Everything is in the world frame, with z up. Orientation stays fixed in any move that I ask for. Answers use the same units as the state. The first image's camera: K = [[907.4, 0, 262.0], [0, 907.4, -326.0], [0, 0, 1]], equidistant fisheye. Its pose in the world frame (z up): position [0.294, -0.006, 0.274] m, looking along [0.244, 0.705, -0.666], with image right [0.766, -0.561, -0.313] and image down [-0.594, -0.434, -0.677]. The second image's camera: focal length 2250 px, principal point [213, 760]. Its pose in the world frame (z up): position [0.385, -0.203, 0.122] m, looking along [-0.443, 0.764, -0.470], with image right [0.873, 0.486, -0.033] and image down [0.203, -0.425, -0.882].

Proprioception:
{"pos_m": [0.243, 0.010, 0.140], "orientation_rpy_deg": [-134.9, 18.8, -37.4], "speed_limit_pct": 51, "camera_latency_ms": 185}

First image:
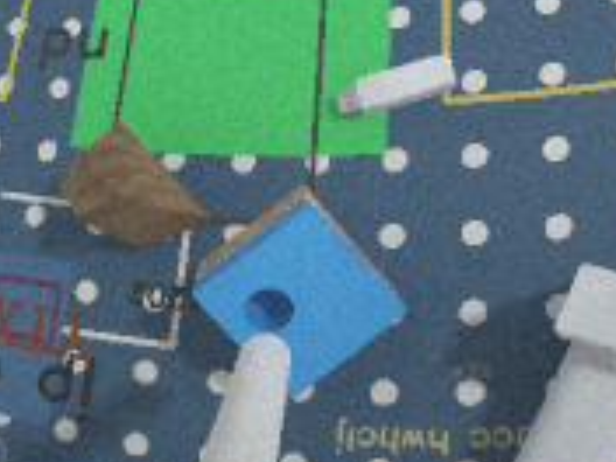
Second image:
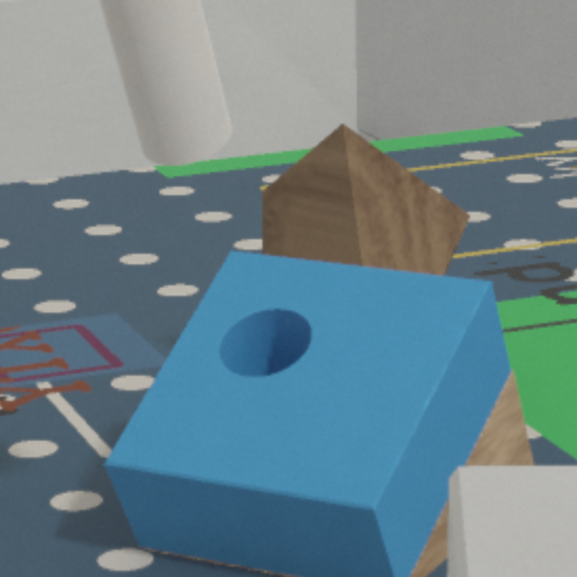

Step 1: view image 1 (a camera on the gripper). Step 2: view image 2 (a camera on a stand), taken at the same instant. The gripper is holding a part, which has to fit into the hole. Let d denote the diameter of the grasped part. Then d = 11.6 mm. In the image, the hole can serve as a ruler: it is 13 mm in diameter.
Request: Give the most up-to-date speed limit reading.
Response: 51%
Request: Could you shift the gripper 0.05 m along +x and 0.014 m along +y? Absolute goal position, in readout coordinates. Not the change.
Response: [0.293, 0.024, 0.140]
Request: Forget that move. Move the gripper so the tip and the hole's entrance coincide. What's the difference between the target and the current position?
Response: [0.001, 0.017, -0.031]
